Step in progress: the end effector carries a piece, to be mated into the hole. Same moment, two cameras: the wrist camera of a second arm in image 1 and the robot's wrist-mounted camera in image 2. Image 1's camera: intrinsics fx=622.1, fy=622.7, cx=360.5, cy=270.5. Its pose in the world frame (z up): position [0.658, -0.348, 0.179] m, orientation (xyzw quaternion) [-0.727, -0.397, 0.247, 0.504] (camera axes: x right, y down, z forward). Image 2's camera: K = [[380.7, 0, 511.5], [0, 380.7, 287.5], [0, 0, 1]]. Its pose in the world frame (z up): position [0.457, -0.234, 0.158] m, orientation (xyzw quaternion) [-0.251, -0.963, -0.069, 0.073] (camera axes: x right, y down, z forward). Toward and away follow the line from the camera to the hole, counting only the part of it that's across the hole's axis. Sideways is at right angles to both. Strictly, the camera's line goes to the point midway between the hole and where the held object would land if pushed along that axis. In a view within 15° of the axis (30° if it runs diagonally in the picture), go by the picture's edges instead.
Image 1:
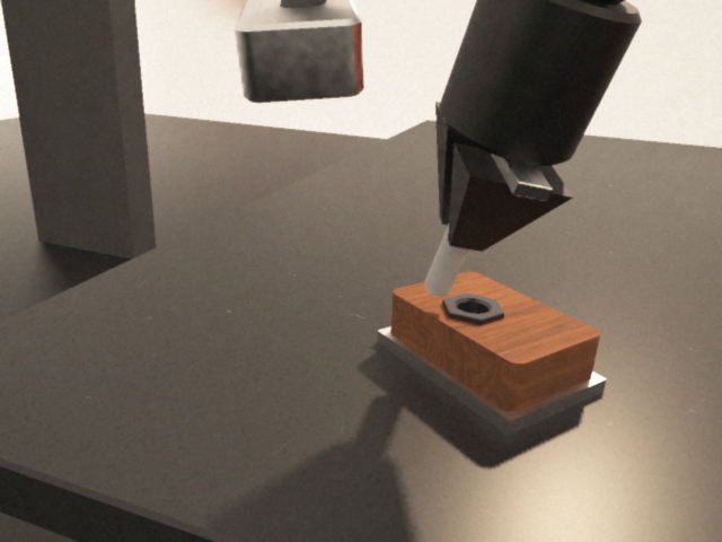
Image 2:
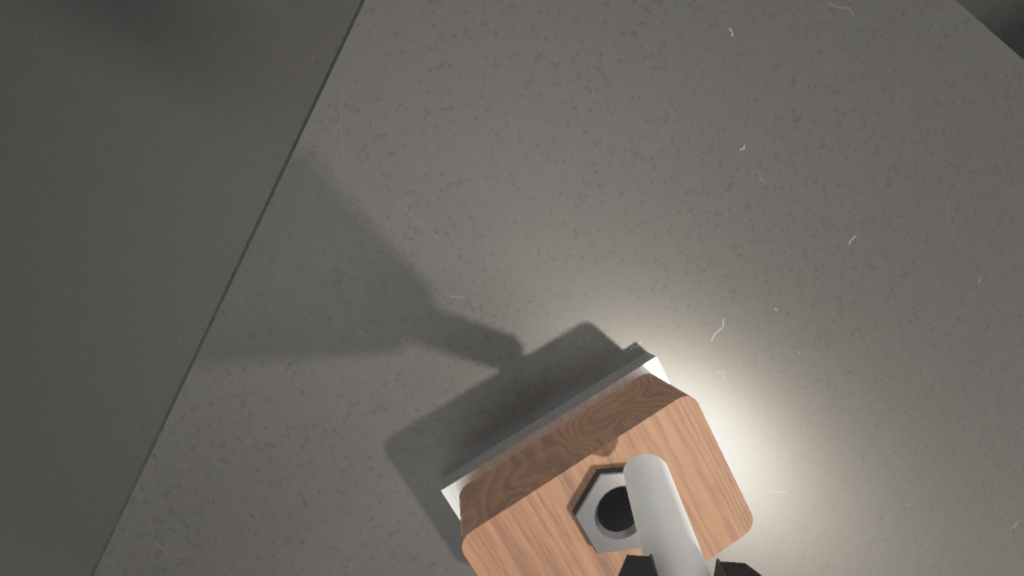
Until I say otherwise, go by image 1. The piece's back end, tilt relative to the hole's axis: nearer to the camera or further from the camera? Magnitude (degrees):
12° nearer

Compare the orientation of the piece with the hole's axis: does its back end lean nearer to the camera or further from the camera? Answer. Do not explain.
Nearer

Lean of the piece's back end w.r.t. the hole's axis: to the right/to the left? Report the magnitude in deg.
15° right

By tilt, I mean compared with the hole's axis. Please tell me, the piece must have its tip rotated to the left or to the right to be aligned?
To the right.

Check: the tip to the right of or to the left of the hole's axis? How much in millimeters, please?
20 mm left
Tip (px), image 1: [436, 287]
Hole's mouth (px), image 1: [473, 305]
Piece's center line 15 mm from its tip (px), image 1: [446, 265]
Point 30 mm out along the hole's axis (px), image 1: [479, 251]
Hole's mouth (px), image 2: [621, 512]
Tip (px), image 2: [645, 472]
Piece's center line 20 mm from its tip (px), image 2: [663, 528]
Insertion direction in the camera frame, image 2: [-0.17, -0.10, 0.98]
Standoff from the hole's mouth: 9 mm
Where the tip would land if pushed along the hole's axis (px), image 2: [632, 458]
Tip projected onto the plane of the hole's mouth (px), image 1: [435, 302]
